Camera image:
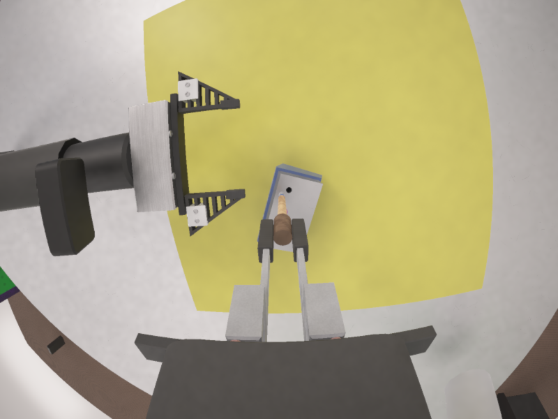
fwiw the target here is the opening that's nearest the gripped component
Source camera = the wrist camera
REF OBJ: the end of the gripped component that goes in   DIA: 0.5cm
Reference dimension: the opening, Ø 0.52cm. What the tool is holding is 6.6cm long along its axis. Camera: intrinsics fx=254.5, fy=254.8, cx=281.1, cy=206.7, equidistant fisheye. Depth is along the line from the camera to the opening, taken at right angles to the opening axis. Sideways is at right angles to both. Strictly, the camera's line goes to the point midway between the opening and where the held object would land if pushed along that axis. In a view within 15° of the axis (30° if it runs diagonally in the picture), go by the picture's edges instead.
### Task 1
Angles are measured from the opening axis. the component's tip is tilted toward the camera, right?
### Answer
yes
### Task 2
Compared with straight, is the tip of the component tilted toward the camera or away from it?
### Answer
The tip is tilted 3° toward the camera.
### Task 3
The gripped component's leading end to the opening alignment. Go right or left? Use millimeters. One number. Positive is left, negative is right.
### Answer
-7.2
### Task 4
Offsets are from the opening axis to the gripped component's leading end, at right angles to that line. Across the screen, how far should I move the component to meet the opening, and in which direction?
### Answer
7.2 mm to the right
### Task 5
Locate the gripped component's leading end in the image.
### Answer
(281, 194)
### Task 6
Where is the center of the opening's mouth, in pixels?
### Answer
(289, 190)
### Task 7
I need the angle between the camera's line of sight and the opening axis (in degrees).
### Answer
18
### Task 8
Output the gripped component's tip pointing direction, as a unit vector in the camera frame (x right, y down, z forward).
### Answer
[-0.01, -0.46, 0.89]
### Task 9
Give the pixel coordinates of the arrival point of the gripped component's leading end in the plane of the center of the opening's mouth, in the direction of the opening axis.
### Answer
(281, 194)
